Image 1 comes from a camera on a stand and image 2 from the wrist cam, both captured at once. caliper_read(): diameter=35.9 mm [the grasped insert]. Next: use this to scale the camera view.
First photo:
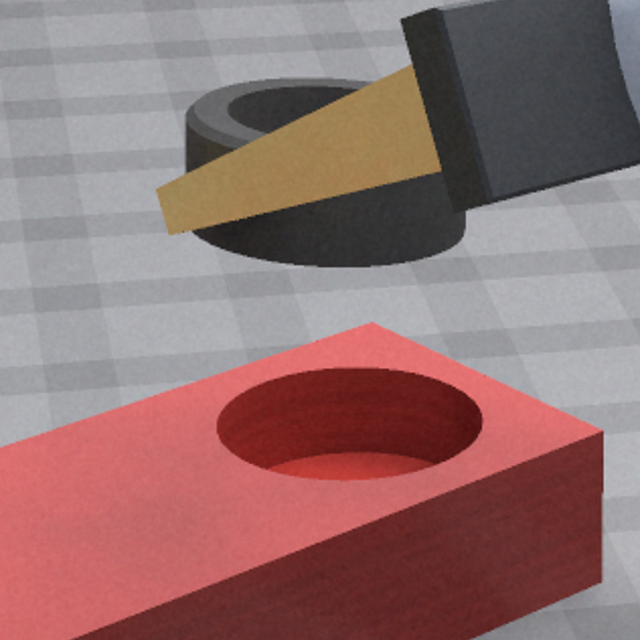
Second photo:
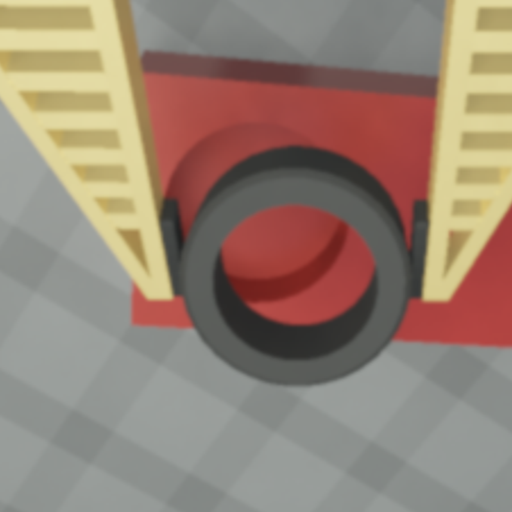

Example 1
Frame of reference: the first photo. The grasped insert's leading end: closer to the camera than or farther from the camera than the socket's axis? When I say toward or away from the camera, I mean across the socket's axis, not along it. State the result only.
Closer
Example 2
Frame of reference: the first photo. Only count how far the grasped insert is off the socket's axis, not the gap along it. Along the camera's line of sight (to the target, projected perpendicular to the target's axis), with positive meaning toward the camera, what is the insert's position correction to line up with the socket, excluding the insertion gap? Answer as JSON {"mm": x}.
{"mm": -7}
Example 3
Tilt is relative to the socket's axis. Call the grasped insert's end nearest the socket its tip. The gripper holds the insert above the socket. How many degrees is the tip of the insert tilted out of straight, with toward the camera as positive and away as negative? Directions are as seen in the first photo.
+4°
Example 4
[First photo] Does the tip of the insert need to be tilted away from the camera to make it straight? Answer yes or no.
yes
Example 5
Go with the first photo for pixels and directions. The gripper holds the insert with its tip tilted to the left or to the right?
The tip is tilted to the left.
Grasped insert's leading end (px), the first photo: (325, 222)
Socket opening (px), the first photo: (350, 421)
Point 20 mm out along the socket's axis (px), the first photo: (345, 285)
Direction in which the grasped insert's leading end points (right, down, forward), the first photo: [-0.08, 0.90, 0.42]
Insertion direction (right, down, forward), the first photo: [-0.03, 0.87, 0.49]
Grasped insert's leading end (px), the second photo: (299, 253)
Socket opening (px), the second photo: (257, 216)
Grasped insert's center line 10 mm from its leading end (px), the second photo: (296, 275)
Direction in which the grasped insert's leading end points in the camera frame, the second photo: [0.01, -0.48, 0.88]
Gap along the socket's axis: 32 mm
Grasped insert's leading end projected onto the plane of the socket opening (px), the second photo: (291, 197)
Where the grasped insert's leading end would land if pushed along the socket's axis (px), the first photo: (334, 445)
